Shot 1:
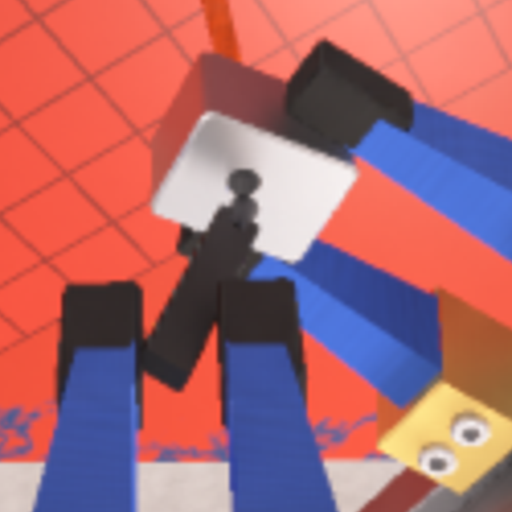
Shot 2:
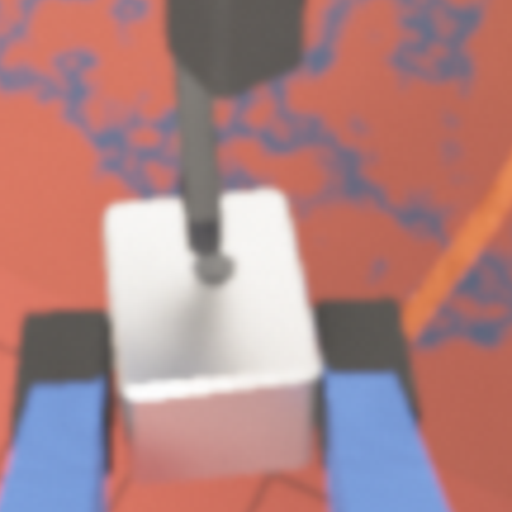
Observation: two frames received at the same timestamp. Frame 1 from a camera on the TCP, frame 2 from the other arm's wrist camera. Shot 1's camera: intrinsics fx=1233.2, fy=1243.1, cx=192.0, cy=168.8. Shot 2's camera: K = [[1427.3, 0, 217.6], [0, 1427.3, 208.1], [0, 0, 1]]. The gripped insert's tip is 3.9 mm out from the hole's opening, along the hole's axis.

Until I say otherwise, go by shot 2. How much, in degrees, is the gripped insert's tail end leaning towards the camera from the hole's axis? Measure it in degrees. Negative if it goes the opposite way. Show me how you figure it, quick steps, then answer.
Leading end at (205, 246)
10 mm back along its center line: (198, 154)
If it were straight, that would be at (204, 175)
The difference has a component of 25.6 px farther from the camera
At about 7.7 px/mm, that's 25.6 / 7.7 = 3.3 mm
Its tail end leans asin(3.3 / 10) = 19° that way, so its leading end points closer to the camera
Final answer: -19

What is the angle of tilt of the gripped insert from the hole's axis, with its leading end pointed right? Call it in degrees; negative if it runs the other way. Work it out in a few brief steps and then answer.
Leading end at (205, 246)
10 mm back along its center line: (198, 154)
If it were straight, that would be at (204, 175)
The difference has a component of 6.0 px left
At about 10.71 px/mm, that's 6.0 / 10.71 = 0.6 mm
Its tail end leans asin(0.6 / 10) = 3° that way, so its leading end points right
Final answer: 3

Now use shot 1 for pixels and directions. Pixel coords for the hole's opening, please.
(243, 182)

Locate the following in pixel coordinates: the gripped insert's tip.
(245, 206)

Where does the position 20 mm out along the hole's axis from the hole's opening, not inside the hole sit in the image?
(252, 281)

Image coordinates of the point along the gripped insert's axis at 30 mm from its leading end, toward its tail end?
(179, 335)

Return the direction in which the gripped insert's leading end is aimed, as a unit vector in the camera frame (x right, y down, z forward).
[0.29, -0.47, 0.83]

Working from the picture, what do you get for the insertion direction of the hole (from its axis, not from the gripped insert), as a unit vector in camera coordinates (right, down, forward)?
[-0.02, -0.60, 0.80]

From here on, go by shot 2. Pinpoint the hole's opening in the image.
(214, 267)

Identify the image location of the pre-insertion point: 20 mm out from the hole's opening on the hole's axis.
(213, 123)

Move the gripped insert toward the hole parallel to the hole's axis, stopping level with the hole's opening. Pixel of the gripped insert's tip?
(205, 271)

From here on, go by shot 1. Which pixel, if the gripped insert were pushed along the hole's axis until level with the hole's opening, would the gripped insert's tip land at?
(243, 189)
